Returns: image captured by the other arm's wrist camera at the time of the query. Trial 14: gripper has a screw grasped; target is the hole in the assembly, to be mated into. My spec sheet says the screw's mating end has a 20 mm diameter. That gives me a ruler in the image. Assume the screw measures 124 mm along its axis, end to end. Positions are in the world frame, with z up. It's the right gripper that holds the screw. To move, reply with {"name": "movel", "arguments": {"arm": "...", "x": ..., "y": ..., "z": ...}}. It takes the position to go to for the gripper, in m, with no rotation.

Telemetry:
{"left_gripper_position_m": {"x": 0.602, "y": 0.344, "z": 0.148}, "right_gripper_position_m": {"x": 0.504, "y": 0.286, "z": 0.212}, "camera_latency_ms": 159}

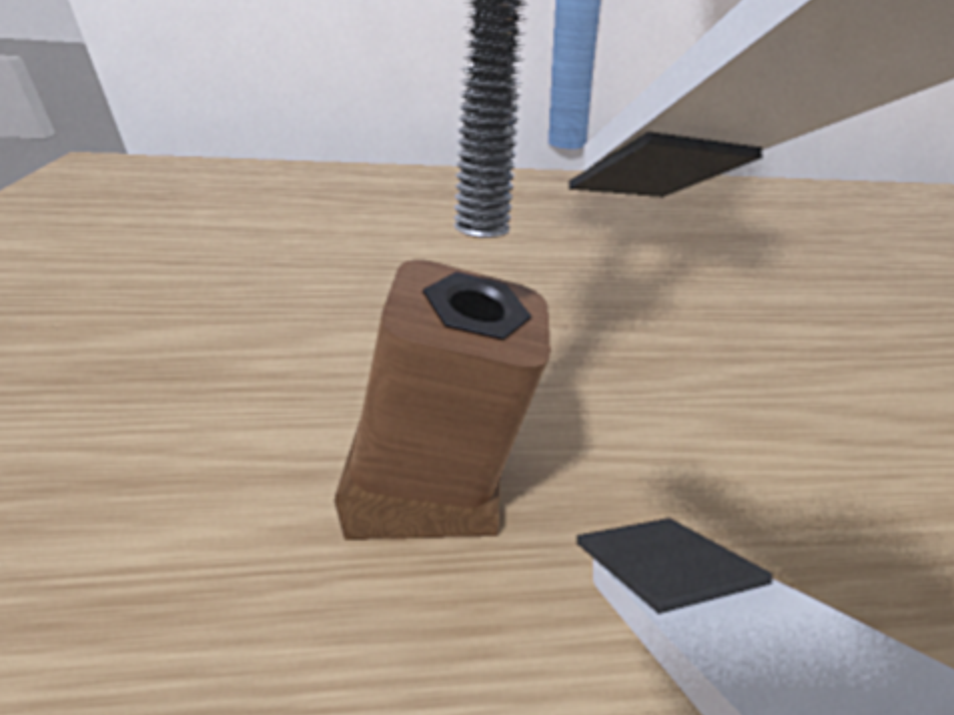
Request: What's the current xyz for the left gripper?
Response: {"x": 0.602, "y": 0.344, "z": 0.148}

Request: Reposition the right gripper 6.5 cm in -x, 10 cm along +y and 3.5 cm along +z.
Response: {"name": "movel", "arguments": {"arm": "right", "x": 0.439, "y": 0.386, "z": 0.247}}
